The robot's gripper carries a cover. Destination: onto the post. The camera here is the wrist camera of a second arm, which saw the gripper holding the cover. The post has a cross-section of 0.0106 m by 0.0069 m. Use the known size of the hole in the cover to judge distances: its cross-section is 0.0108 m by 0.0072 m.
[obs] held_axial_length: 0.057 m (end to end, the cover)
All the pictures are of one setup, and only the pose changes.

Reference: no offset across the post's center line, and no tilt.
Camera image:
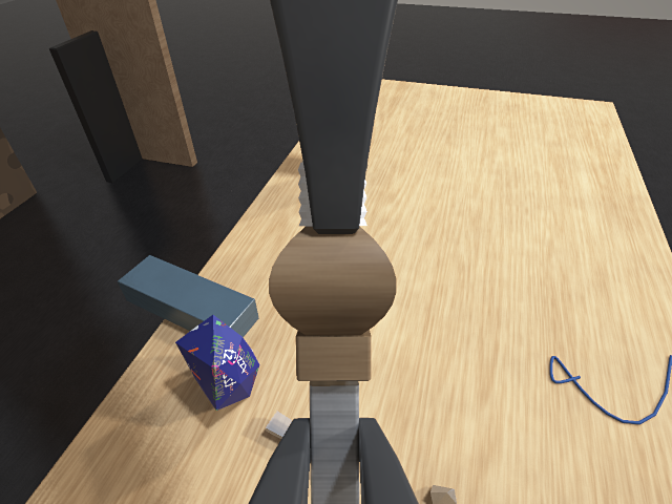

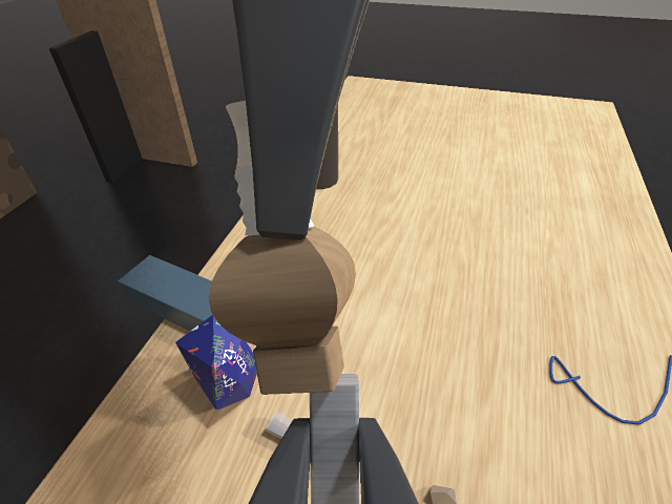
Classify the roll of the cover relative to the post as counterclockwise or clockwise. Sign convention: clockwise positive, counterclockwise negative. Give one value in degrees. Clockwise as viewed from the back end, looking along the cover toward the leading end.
11
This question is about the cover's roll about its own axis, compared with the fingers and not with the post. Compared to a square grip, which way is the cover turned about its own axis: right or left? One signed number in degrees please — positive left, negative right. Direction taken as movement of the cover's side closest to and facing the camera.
16
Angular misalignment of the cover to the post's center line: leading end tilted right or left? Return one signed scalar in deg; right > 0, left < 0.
8
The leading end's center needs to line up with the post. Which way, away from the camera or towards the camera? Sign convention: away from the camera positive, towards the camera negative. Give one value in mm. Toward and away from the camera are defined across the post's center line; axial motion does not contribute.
4
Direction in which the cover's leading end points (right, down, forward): [0.15, 0.98, 0.14]

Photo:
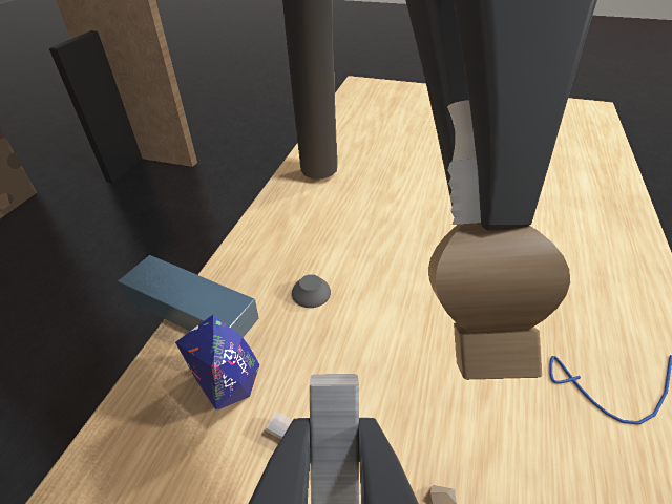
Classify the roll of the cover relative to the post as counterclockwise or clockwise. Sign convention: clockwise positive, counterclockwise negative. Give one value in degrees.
8
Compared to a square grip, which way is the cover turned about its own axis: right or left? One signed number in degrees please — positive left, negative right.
15
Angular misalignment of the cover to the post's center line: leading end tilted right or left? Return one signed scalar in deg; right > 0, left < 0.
5
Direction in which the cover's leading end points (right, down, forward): [0.08, 1.00, 0.04]
